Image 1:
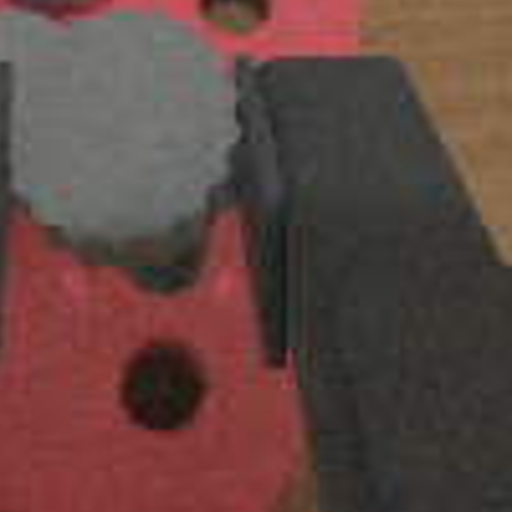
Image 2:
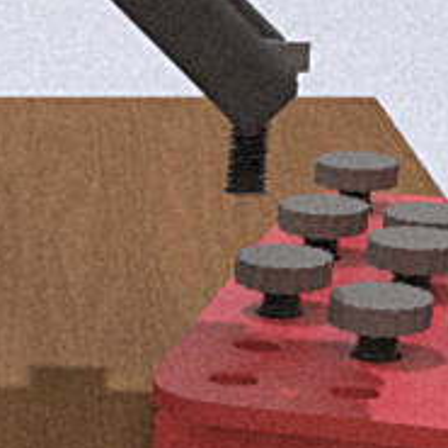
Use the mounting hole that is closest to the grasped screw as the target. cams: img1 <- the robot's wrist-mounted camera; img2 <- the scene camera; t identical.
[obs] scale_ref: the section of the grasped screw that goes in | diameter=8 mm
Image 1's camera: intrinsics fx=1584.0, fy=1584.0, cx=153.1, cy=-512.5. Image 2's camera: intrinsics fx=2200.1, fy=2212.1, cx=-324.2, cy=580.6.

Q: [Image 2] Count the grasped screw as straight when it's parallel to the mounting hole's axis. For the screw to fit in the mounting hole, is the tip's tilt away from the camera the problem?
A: No
